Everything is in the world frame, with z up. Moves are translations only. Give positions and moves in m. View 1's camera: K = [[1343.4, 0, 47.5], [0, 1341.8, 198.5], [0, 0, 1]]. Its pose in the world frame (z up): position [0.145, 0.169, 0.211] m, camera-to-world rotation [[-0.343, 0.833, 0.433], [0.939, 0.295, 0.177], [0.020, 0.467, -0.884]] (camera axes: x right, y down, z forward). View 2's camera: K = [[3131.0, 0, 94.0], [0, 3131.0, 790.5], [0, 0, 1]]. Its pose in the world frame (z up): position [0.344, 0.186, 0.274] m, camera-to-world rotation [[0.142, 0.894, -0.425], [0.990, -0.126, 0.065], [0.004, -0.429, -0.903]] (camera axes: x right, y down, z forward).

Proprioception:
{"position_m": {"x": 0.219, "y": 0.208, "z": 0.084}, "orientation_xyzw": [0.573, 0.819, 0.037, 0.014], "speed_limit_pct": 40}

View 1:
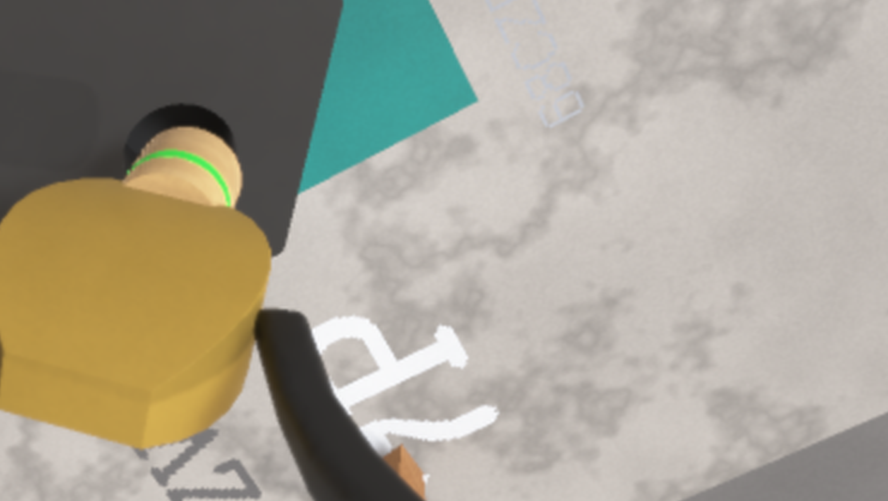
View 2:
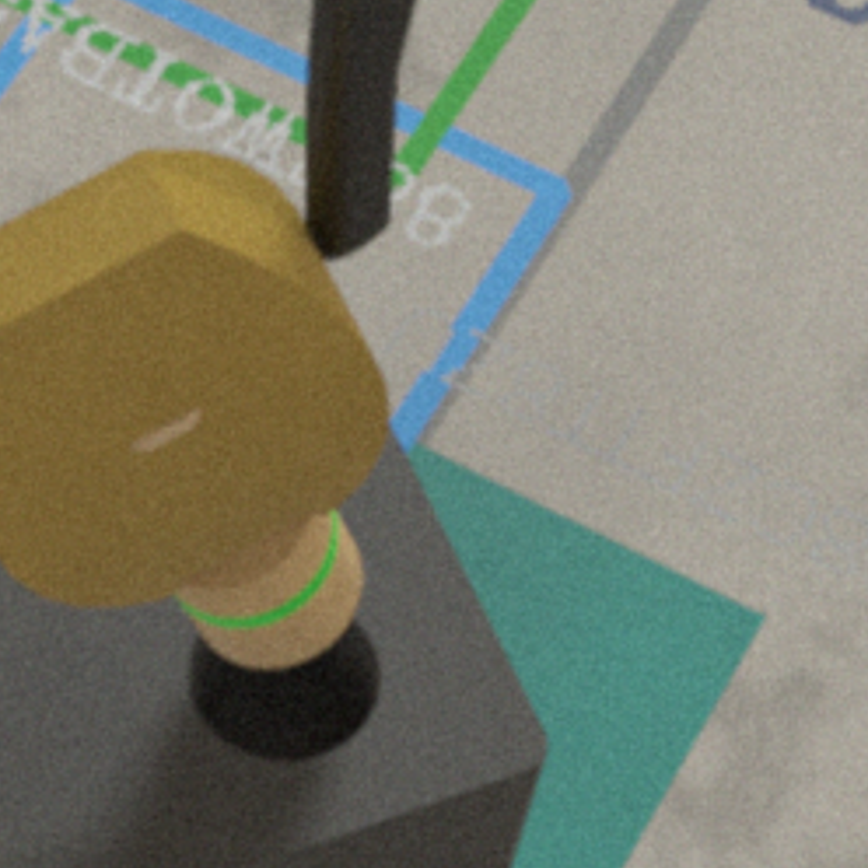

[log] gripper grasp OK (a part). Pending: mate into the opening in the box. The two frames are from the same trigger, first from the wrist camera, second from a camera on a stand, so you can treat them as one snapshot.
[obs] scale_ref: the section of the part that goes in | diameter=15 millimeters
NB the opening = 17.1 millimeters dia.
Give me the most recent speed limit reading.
40%
